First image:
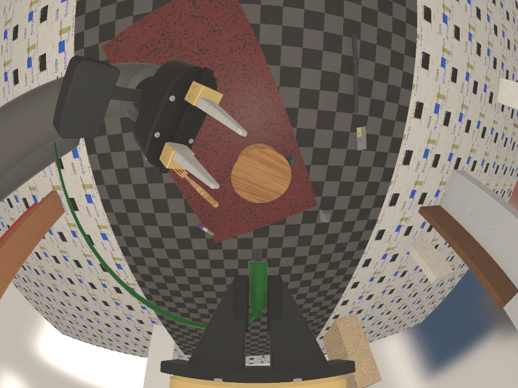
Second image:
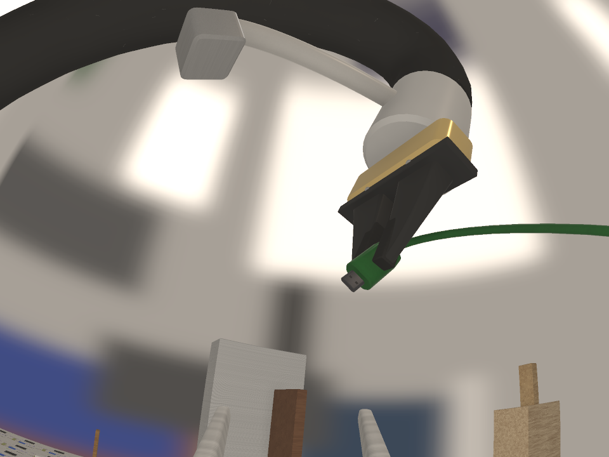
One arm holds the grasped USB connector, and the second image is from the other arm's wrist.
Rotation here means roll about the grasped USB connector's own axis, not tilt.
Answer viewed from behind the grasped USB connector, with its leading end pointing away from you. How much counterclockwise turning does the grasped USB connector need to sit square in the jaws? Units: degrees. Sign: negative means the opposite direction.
+22
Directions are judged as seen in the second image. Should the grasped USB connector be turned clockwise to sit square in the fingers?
Yes
